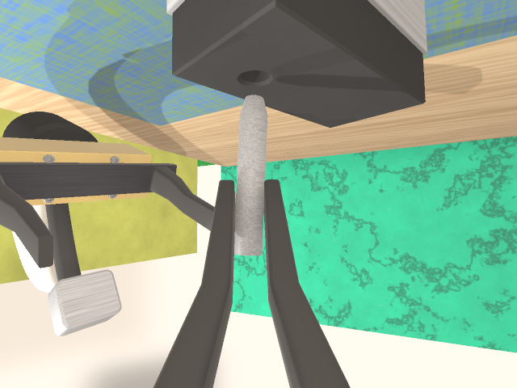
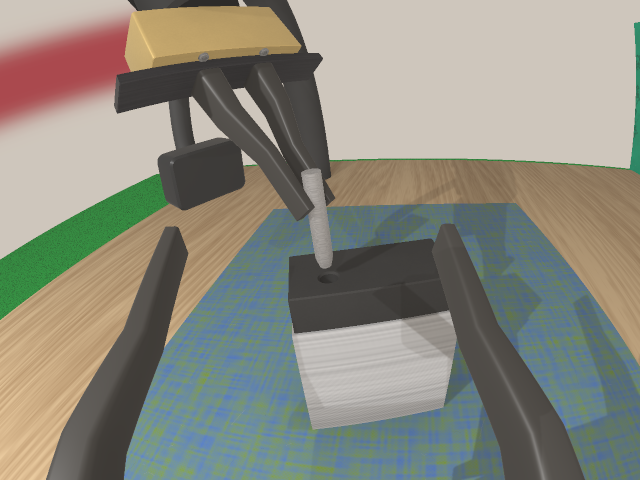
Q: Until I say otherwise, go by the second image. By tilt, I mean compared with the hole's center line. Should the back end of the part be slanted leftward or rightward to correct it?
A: It should be slanted rightward.
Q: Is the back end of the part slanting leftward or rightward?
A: It slants leftward.
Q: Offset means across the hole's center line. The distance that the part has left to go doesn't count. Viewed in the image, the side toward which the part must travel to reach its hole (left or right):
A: Right
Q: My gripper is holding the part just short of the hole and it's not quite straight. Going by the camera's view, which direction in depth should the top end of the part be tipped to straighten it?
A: Away from the camera
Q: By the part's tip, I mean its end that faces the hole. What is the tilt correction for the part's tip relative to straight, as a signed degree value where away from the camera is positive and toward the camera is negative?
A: -2°
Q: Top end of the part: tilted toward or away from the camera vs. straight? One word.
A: toward
